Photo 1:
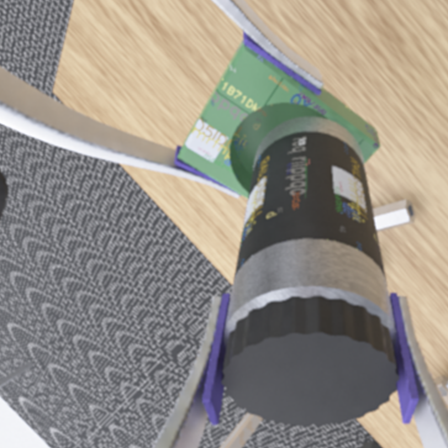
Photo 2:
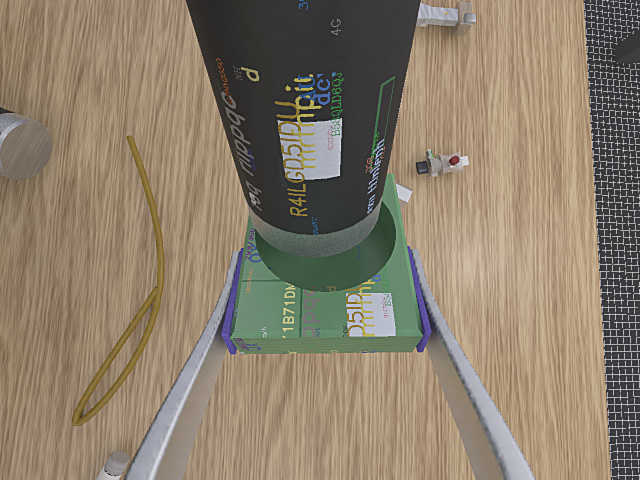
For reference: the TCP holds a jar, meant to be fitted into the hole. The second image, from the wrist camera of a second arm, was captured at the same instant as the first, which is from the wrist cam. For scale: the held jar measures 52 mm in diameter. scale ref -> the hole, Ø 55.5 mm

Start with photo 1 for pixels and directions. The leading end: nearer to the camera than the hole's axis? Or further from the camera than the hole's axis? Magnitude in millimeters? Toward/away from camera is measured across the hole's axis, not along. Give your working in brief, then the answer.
Photo 1: leading end at [309, 167], hole at [287, 160]
Photo 2: leading end at [315, 205], hole at [325, 228]
Let g be the gap along the axis, d the offset away from photo 1's camera, and s the offset to the right in photo 1
s ≈ 10.5 mm
In photo 1 it looks 2.4 mm out along the axis: 0.49 g + 0.87 d - 0.05 s = 2.4
In photo 2 it looks -4.1 mm across the axis (right is positive): 0.83 d - 0.56 s = -4.1
Solving: g = 2.2 mm, d = 2.1 mm
Final answer: Further, 2.1 mm
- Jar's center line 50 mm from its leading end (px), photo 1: [309, 233]
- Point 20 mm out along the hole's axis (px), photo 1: [285, 183]
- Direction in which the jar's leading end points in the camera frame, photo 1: [0.00, -0.71, 0.71]
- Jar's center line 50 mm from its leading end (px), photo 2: [309, 91]
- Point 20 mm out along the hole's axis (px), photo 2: [325, 193]
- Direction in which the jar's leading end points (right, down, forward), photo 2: [0.01, 0.58, 0.82]
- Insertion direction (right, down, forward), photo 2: [0.01, 0.58, 0.82]
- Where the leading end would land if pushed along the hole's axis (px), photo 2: [315, 208]
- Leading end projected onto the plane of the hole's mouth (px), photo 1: [309, 165]
